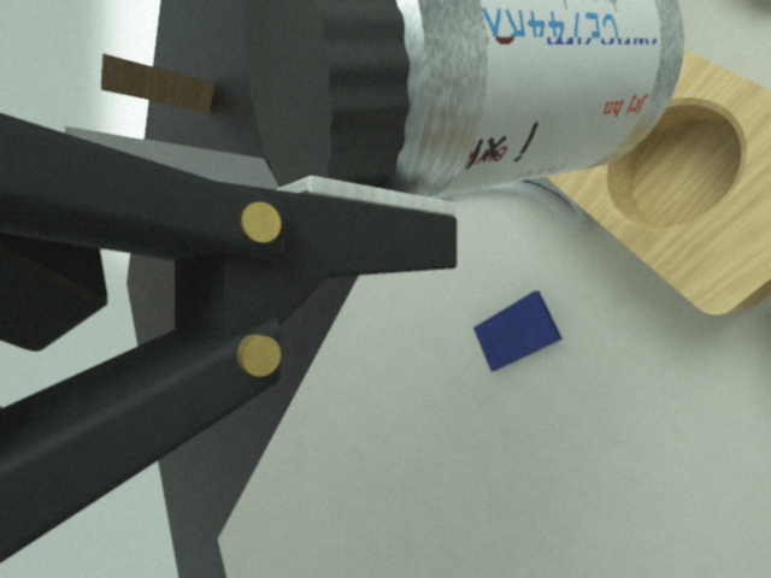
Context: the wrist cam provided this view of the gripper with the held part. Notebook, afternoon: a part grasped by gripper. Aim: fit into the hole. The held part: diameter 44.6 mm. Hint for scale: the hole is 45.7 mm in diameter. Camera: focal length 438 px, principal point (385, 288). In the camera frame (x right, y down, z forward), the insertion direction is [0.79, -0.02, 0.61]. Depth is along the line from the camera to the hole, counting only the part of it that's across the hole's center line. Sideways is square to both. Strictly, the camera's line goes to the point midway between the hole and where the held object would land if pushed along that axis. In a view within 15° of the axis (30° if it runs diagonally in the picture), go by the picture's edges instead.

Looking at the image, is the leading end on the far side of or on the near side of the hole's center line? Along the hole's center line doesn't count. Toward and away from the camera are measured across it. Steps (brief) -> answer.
Leading end at (591, 72), hole at (664, 166)
Gap along the axis ≈ 82.1 mm
Pushed straight in, it lands at (706, 136)
Its miss has a component of 16.5 px to the near side
Scale that way ≈ 2.74 px/mm
Offset = 16.5 / 2.74 = 6.0 mm
=> near side
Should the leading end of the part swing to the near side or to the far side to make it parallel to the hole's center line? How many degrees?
far side, 1°
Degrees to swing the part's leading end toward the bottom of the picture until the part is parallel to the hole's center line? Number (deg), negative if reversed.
17
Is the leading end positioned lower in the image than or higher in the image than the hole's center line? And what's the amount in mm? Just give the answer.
higher, 14.2 mm
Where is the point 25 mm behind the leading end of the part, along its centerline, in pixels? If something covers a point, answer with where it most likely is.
(514, 76)
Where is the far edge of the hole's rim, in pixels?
(615, 142)
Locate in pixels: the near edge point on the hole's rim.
(722, 195)
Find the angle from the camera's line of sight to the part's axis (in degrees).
38°
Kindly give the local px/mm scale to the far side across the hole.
2.6
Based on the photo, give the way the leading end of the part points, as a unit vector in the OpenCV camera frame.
[0.87, -0.24, 0.43]
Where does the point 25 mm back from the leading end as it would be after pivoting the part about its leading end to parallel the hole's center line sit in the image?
(530, 39)
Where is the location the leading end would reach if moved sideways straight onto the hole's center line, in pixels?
(542, 121)
